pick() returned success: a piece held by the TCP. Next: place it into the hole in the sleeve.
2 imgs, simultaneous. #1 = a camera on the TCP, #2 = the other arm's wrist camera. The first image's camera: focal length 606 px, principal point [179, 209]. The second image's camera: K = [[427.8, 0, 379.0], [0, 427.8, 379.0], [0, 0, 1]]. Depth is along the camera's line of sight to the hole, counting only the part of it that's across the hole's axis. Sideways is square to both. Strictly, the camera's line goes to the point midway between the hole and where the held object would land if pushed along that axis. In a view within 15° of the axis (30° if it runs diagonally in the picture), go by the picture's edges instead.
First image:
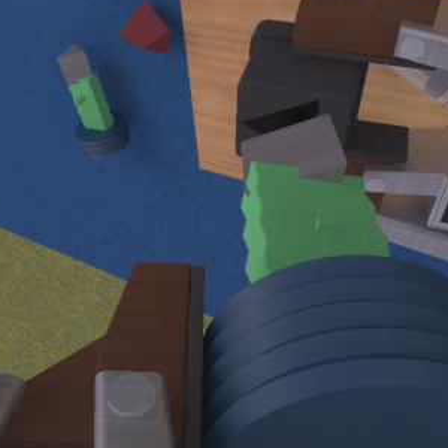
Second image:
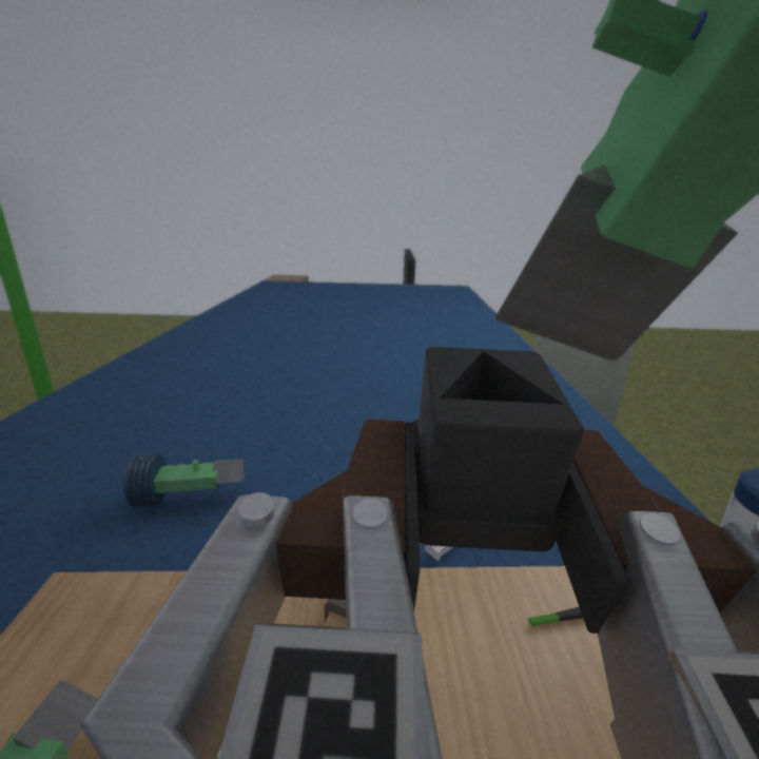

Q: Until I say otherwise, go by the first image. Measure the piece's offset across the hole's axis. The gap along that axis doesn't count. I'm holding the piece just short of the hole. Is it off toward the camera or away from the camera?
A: It's off toward the camera.

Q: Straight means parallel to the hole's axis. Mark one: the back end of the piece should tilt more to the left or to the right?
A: left

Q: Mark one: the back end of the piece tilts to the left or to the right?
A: right

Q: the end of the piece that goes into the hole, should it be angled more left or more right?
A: right

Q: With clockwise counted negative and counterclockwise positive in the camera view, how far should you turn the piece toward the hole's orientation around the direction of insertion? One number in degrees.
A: +8°

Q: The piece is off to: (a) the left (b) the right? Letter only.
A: b

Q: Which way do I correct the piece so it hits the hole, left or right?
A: left

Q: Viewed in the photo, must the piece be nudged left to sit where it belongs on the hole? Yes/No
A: Yes

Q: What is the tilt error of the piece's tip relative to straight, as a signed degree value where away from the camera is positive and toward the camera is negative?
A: +16°

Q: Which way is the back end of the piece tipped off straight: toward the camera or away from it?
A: The back end is tipped toward the camera.

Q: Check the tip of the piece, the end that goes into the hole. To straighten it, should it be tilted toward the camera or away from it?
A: Toward the camera
